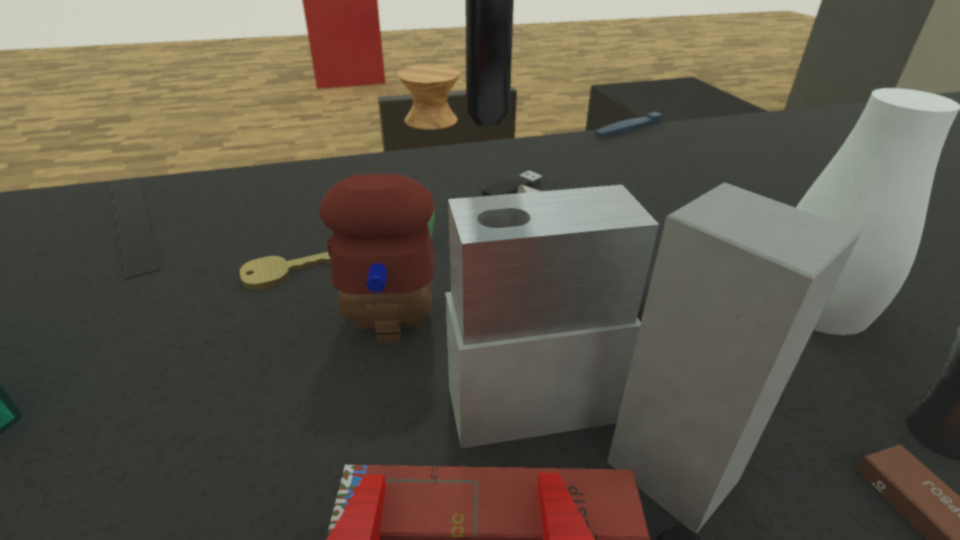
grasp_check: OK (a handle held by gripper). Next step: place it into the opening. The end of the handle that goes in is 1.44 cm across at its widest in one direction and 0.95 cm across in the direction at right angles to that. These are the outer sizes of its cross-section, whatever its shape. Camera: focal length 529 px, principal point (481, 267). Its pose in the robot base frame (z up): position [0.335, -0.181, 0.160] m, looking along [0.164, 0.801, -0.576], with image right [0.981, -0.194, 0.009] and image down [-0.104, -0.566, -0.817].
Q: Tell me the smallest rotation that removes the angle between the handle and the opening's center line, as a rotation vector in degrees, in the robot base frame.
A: [0, 0, 0]
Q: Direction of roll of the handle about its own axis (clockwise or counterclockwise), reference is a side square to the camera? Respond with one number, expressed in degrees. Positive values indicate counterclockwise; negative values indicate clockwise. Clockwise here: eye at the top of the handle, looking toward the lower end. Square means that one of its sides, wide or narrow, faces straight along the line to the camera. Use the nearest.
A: 13
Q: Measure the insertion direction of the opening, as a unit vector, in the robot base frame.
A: [0.00, 0.00, -1.00]
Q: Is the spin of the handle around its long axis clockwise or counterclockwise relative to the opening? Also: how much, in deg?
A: 1° counterclockwise
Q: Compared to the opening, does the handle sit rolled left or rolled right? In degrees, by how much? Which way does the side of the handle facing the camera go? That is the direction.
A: 1° right
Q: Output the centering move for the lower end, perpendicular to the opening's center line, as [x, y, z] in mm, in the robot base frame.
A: [-3.0, -38.6, 0.0]
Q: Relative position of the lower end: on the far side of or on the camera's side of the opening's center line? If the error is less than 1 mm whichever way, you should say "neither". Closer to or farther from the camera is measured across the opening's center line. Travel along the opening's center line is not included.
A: far side
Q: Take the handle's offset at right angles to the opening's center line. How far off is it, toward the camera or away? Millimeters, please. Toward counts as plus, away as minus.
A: -38.3 mm
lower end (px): (487, 122)
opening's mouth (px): (504, 217)
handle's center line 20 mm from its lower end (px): (488, 59)
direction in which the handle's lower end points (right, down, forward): [-0.01, 0.82, 0.58]
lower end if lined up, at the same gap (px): (505, 172)
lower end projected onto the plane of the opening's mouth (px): (487, 162)
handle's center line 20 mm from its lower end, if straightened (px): (488, 59)
